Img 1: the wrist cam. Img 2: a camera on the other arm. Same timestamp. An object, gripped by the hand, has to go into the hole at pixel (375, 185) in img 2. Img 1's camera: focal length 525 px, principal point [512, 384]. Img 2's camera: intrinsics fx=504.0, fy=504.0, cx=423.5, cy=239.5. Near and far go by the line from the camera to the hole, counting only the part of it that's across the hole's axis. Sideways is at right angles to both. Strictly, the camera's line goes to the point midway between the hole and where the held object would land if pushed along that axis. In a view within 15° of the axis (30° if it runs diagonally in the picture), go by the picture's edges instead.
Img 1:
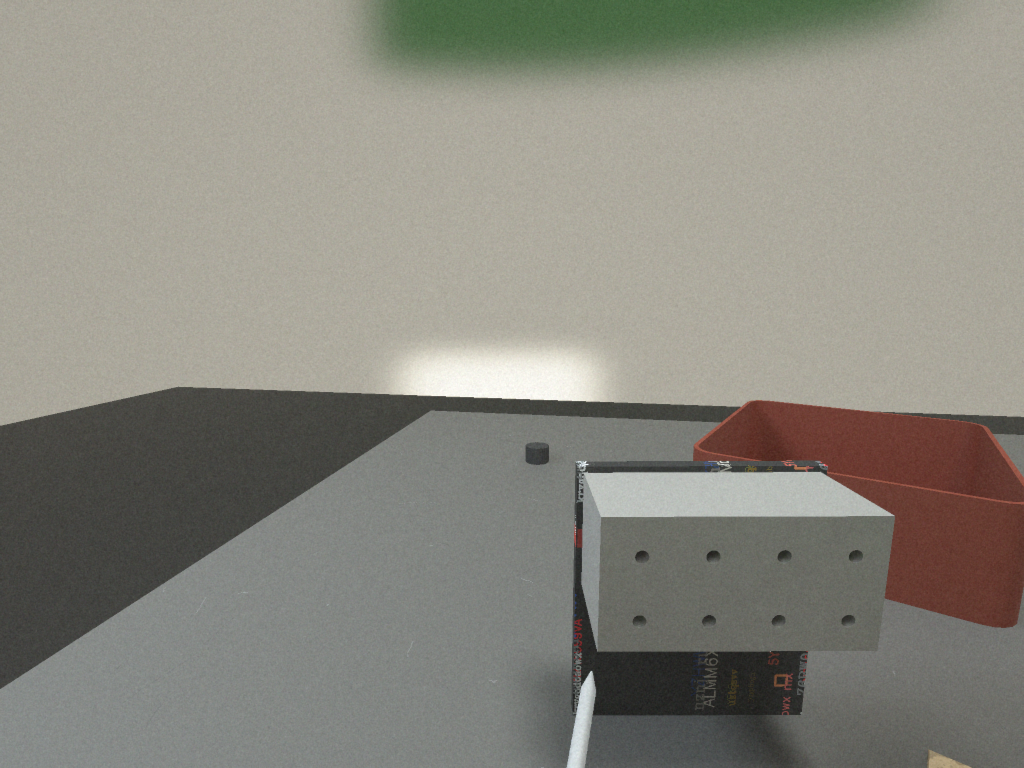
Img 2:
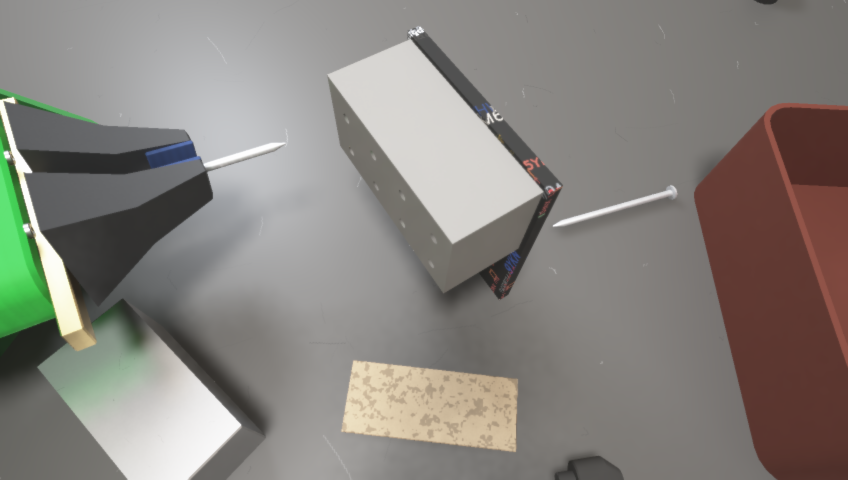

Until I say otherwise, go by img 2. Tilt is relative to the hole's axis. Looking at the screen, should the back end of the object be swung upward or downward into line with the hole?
downward
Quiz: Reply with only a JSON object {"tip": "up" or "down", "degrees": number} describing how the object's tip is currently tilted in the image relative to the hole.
{"tip": "down", "degrees": 8}
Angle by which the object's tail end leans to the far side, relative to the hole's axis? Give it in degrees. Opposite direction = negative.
15
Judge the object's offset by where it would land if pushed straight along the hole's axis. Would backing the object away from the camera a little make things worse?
Yes
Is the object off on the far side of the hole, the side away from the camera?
Yes
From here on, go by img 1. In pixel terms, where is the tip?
[591, 672]
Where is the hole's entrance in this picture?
[709, 621]
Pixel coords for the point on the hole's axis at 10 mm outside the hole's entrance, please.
[723, 646]
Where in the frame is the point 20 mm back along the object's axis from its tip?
[578, 752]
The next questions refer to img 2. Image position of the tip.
[285, 143]
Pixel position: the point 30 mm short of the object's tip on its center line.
[210, 166]
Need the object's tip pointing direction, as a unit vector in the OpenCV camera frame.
[0.95, -0.30, 0.05]
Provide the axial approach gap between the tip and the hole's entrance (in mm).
20.0 mm
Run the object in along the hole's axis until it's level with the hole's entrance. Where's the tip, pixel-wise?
[331, 122]
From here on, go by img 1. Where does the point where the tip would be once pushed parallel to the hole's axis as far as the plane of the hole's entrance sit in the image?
[580, 619]
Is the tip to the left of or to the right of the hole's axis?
left
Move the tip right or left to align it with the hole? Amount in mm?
right, 32.0 mm
